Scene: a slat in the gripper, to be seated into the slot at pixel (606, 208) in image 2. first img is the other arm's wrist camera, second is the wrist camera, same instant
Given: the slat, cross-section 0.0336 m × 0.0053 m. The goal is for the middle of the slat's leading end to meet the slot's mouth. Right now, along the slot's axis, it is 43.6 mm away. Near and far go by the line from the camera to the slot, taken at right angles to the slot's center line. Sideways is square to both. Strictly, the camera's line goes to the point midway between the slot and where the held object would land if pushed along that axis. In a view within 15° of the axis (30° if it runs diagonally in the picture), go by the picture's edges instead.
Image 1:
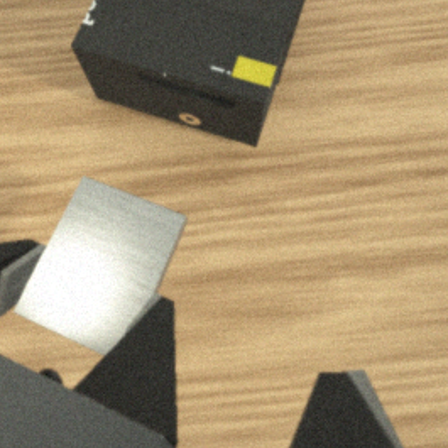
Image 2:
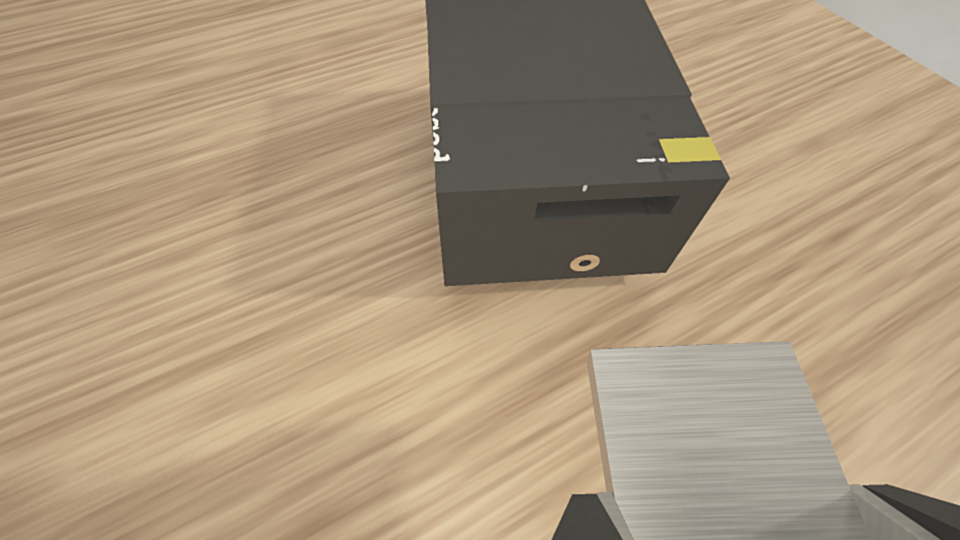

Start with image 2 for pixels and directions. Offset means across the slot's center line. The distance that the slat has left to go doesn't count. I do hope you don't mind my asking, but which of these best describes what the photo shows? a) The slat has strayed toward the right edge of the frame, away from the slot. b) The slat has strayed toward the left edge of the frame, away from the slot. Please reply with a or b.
a

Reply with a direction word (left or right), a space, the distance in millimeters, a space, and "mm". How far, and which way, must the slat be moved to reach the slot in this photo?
left 6.4 mm

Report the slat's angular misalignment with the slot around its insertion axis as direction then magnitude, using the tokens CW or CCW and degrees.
CCW 4

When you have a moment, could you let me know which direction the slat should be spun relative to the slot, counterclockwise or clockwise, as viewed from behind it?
Clockwise

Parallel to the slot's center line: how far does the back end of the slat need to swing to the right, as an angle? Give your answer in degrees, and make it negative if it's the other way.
+3

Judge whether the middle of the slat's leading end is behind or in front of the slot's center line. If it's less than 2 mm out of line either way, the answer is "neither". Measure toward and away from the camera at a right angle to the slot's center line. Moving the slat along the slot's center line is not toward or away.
in front

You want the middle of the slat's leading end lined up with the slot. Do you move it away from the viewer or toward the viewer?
away

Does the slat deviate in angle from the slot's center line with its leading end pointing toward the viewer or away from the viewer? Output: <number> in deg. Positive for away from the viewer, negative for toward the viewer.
+2

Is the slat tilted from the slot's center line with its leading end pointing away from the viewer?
yes
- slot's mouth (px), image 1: (185, 91)
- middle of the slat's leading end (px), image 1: (135, 197)
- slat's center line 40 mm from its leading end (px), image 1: (72, 332)
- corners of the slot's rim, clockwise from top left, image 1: (137, 72), (234, 101), (234, 109), (140, 81)
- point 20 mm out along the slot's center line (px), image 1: (165, 142)
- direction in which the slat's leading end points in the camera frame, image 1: [0.38, -0.85, 0.36]
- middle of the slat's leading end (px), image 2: (684, 350)
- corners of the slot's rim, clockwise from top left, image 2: (537, 202), (680, 195), (669, 214), (533, 221)
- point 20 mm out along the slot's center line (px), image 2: (625, 276)
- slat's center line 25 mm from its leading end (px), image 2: (728, 510)
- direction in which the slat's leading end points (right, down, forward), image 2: [-0.02, -0.85, 0.53]
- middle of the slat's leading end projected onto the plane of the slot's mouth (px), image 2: (623, 169)
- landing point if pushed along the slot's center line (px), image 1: (185, 73)
